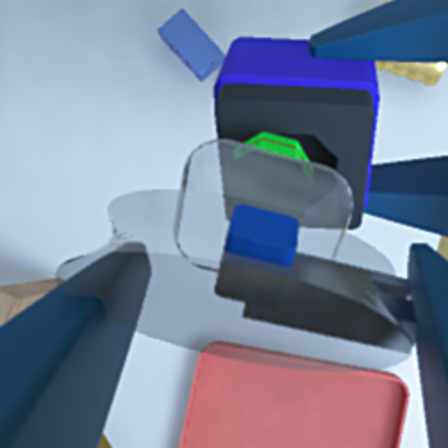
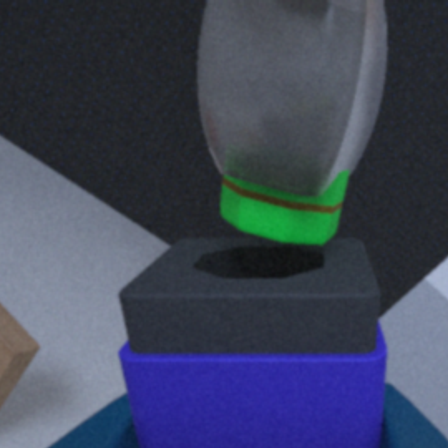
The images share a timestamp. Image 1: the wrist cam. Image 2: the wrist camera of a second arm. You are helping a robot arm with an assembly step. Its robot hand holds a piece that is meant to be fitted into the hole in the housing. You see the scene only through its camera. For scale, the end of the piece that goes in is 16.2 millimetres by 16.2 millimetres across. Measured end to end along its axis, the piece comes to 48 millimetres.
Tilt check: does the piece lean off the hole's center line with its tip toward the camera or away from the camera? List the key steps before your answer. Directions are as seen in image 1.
If it were straight, the piece would be seen about 35° from end-on
It's seen about 23° from end-on
Its rear end leans 35 - 23 = 12° toward the camera, so its tip points away from the camera
Answer: away

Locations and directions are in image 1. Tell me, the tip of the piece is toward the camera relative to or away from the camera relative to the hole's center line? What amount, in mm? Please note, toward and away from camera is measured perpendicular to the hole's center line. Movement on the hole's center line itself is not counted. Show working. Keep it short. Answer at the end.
Image 1: tip at (271, 171), hole at (294, 172)
Image 2: tip at (278, 227), hole at (260, 260)
Let g be the gap along the axis, d the offset away from image 1's camera, and s the offset to the right in image 1
s ≈ -4.7 mm
In image 1 it looks 0.5 mm out along the axis: 0.56 g + 0.83 d + 0.03 s = 0.5
In image 2 it looks 4.8 mm out along the axis: 0.97 g + 0.06 d - 0.23 s = 4.8
Solving: g = 4.0 mm, d = -1.9 mm
Answer: 1.9 mm toward
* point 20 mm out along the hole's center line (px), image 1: (287, 232)
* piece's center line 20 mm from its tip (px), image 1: (262, 215)
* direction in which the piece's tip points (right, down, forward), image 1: [-0.01, -0.50, 0.86]
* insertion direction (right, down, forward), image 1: [0.02, -0.67, 0.74]
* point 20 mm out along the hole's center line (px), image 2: (251, 100)
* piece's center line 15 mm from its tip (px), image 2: (296, 114)
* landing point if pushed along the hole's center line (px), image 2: (279, 253)
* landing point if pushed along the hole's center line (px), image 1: (273, 161)
